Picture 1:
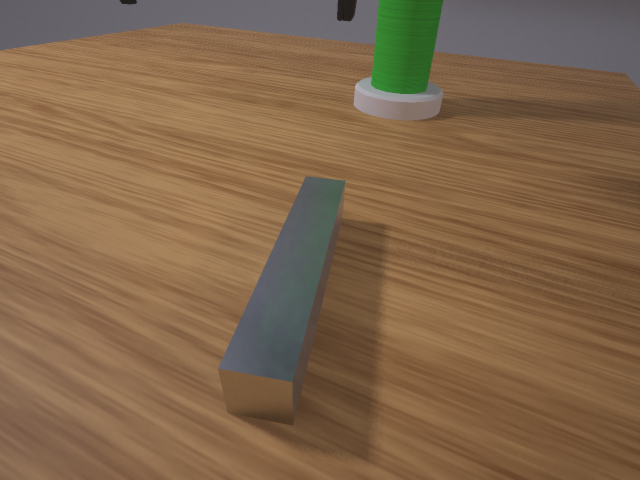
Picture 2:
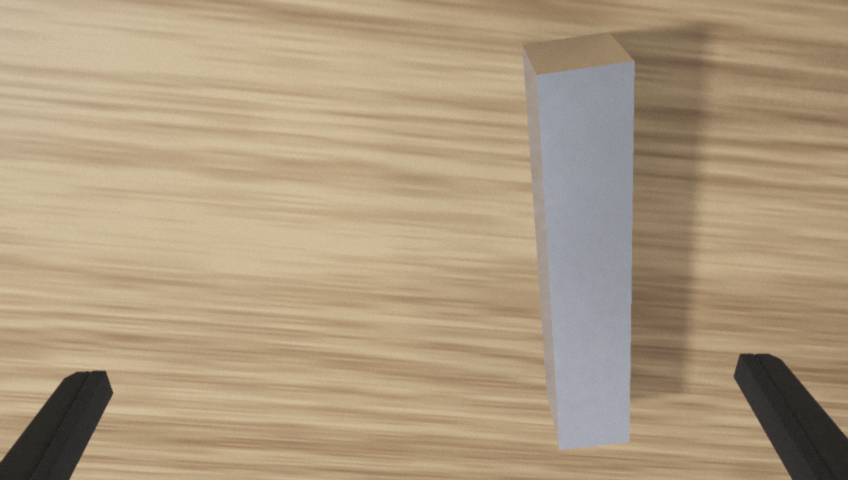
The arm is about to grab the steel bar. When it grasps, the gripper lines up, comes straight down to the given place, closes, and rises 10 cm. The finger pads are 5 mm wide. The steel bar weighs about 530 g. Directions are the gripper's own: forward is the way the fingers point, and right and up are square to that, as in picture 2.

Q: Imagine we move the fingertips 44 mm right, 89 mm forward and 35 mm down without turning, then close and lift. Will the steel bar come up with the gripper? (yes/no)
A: yes

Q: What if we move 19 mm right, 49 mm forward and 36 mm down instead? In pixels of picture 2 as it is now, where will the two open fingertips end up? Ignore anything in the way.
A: (305, 348) and (697, 338)

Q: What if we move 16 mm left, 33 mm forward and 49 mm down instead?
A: (147, 441) and (558, 430)

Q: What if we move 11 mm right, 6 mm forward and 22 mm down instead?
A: (222, 450) and (759, 436)

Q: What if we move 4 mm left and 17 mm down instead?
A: (114, 458) and (690, 443)
